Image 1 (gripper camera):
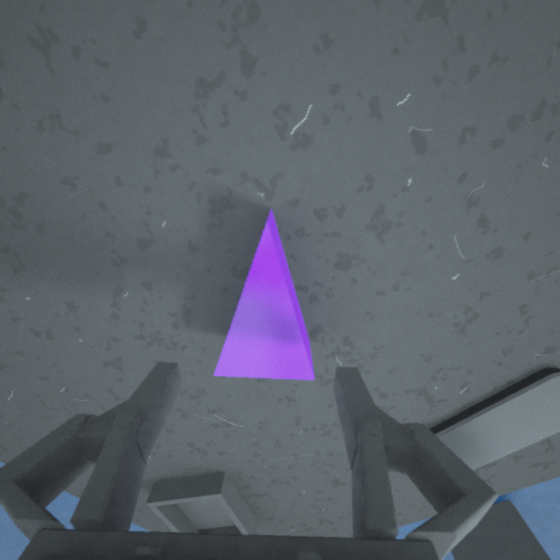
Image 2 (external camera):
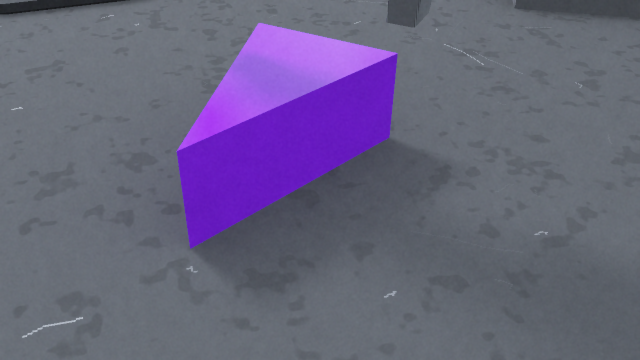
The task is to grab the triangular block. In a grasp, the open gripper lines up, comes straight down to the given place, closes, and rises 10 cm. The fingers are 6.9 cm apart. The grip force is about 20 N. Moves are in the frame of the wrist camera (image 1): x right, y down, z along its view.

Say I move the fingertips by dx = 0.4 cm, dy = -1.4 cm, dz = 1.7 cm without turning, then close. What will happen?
The fingers miss it, and close on air.
